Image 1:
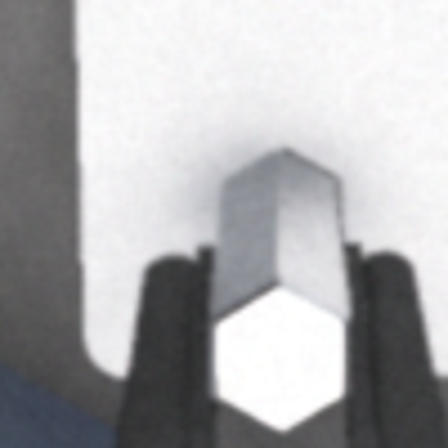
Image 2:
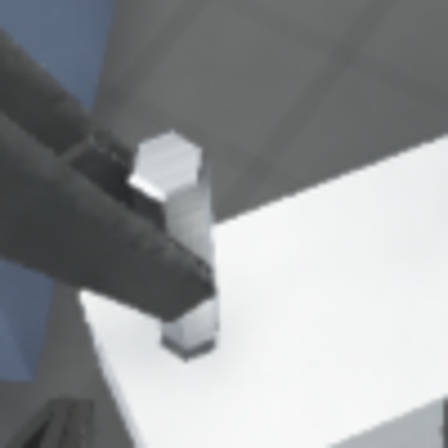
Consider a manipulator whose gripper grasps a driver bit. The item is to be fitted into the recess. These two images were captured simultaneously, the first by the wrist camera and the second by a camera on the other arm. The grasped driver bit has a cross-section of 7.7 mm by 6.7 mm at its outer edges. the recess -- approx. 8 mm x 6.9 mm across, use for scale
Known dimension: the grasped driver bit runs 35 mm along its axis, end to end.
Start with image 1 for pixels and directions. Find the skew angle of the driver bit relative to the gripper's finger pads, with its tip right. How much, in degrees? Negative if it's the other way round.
0
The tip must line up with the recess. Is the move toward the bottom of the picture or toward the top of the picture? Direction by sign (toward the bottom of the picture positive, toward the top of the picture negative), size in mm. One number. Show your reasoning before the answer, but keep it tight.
Tip at [277, 209], recess at [287, 210]
Gap along the axis ≈ 2.0 mm
Pushed straight in, it lands at [278, 203]
Its miss has a component of 7.6 px toward the top of the picture
Scale that way ≈ 16.1 px/mm
Offset = 7.6 / 16.1 = 0.5 mm
Answer: 0.5
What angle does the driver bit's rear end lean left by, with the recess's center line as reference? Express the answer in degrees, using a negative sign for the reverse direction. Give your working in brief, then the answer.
Tip at [277, 209]
30 mm back along its center line: [280, 334]
If it were straight, that would be at [258, 324]
The difference has a component of 21.6 px right
At about 20.08 px/mm, that's 21.6 / 20.08 = 1.1 mm
Its rear end leans asin(1.1 / 30) = 2° that way, so its tip points left
Answer: -2
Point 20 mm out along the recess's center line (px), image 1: [276, 281]
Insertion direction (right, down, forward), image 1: [0.04, -0.05, 1.00]
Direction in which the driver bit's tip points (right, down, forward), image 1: [0.00, -0.07, 1.00]
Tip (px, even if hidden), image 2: [190, 321]
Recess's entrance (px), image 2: [189, 333]
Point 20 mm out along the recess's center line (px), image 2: [178, 249]
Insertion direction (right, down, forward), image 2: [0.00, 0.43, 0.90]
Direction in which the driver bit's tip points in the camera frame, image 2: [0.00, 0.39, 0.92]
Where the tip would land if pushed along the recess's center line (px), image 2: [191, 328]
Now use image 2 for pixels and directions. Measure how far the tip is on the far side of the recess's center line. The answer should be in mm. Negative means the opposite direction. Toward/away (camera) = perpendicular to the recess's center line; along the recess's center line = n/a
0.6
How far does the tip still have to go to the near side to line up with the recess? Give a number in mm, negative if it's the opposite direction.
0.6
